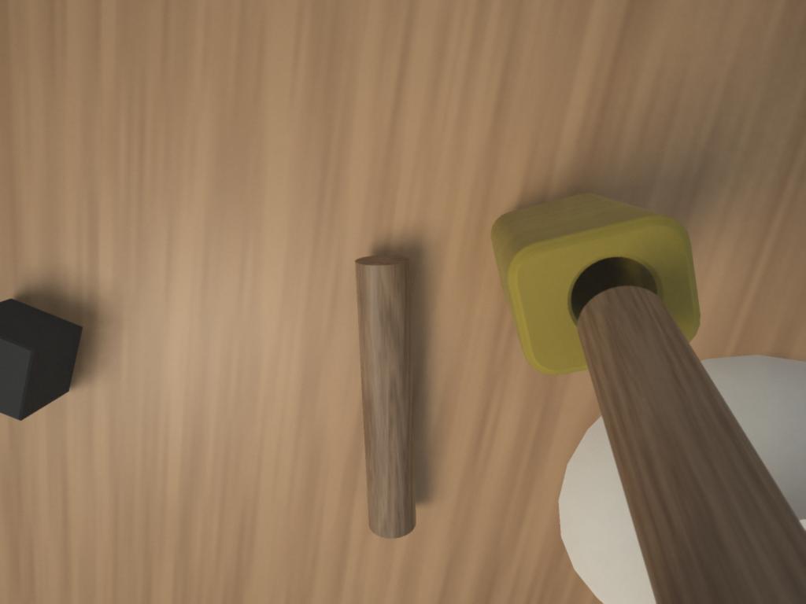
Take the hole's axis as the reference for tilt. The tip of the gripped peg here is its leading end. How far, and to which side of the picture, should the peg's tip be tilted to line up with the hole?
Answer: 2° to the left
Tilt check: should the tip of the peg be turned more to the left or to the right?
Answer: left
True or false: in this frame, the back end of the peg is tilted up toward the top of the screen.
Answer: False
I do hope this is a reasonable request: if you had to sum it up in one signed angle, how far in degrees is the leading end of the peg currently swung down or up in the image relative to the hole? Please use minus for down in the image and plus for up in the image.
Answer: +12°
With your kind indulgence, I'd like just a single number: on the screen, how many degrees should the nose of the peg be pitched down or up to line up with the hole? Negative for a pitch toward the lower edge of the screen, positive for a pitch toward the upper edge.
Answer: -12°
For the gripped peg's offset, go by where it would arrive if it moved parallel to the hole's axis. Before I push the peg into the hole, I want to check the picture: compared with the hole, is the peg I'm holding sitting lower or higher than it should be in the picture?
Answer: lower
